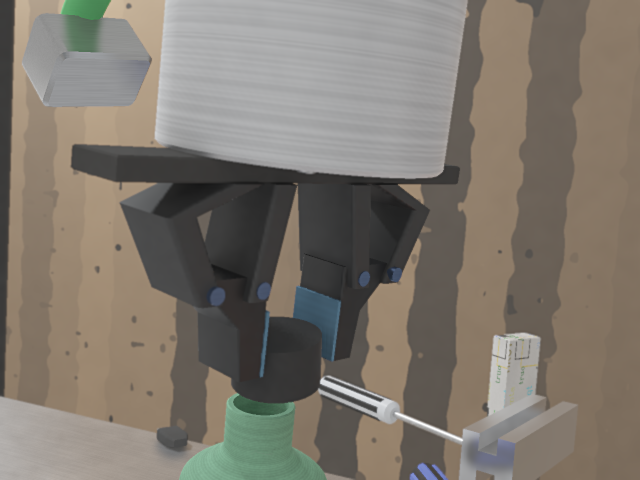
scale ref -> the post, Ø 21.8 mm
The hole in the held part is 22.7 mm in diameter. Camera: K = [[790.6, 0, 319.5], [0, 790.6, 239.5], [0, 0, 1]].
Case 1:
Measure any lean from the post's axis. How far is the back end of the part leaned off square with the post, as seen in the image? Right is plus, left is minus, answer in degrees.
-4°
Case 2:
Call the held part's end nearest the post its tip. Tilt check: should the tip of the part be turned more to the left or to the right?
left
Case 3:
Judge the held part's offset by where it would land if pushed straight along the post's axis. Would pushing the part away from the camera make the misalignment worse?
No
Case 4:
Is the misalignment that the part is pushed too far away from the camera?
No
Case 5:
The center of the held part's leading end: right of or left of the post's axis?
Right
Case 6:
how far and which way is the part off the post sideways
3.9 mm right
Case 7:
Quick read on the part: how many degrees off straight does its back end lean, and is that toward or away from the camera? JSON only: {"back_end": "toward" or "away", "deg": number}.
{"back_end": "toward", "deg": 5}
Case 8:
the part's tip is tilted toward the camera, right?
no
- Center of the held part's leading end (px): (275, 382)
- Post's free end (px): (261, 403)
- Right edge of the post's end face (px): (294, 405)
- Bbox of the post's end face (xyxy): [228, 390, 293, 417]
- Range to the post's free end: 25.6 cm
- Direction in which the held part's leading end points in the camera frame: [-0.03, 0.96, 0.29]
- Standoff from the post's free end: 13.5 mm
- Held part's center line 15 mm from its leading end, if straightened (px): (280, 333)
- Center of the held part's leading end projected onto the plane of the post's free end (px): (272, 424)
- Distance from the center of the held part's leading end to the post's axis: 15.4 mm
